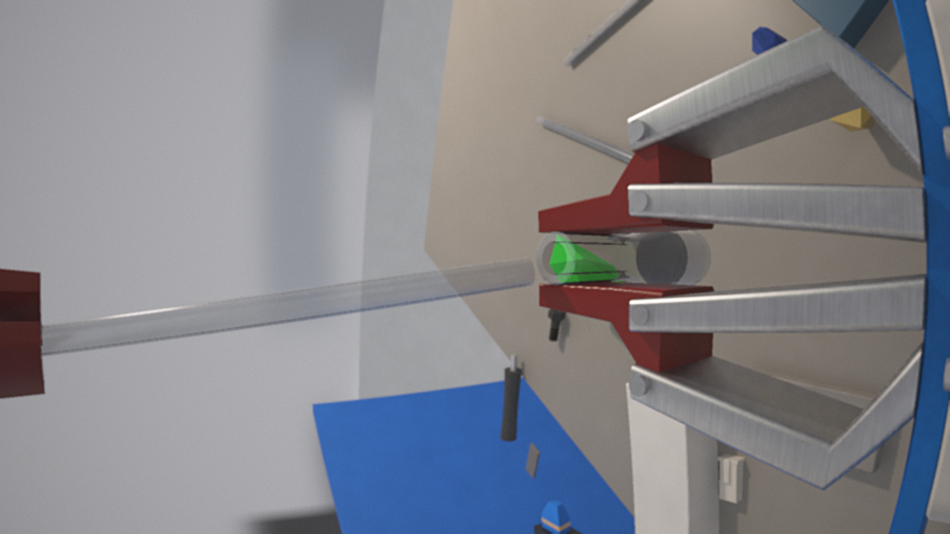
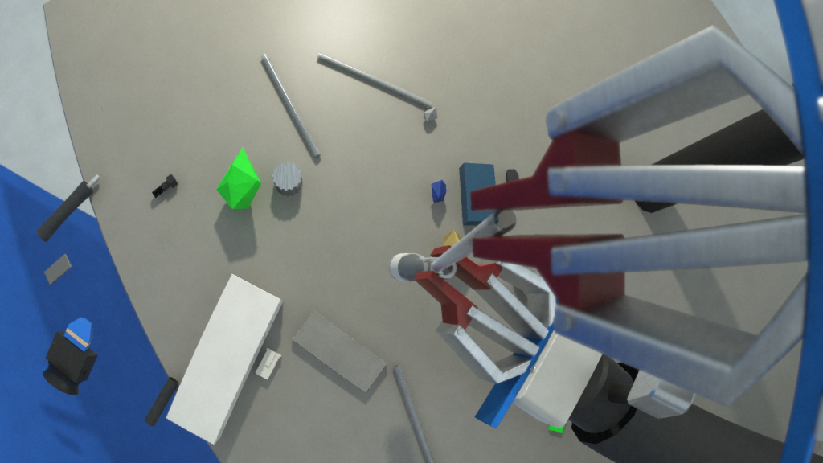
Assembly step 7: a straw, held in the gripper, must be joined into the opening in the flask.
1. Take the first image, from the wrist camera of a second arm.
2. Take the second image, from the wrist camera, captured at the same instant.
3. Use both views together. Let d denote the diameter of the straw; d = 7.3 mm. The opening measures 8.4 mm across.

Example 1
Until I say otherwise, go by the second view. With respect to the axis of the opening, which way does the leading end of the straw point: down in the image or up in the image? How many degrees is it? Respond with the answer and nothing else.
down, 6°

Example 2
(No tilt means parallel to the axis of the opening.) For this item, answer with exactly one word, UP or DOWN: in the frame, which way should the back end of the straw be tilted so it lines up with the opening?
DOWN

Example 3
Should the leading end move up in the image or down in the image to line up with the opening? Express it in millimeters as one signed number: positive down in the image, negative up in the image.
1.4

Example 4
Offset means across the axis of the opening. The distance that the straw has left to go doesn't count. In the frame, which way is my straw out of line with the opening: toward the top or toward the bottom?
top

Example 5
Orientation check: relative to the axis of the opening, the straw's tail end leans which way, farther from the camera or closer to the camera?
closer

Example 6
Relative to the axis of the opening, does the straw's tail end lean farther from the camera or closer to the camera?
closer

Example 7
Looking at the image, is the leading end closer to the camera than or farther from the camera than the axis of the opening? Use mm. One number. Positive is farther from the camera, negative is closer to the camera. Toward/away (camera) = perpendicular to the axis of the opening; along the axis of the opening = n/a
-7.5

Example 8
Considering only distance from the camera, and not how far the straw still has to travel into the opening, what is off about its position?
It is too close to the camera

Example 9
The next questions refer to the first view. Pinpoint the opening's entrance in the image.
(554, 258)

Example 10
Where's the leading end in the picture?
(528, 271)

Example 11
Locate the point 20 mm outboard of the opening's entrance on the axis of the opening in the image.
(493, 258)

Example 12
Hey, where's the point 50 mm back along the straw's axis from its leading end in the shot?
(330, 300)

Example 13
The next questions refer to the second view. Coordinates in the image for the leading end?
(438, 265)

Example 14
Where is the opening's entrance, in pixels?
(447, 268)

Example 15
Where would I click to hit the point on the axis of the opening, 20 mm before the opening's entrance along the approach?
(464, 268)

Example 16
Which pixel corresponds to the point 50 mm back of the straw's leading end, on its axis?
(453, 255)

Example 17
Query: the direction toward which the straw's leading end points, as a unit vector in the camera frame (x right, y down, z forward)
[-0.09, 0.17, 0.98]

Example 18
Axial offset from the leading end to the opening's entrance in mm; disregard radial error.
2.2 mm

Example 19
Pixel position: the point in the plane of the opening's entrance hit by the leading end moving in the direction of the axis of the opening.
(436, 265)

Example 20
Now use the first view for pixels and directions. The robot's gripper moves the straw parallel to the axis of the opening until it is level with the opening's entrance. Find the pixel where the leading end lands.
(534, 271)

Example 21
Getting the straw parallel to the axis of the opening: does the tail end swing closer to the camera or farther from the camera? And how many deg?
closer, 20°

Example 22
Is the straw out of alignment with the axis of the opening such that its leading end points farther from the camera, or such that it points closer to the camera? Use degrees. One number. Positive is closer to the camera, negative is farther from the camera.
20

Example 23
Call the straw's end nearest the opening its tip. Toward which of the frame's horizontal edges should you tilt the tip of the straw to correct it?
Toward the bottom edge
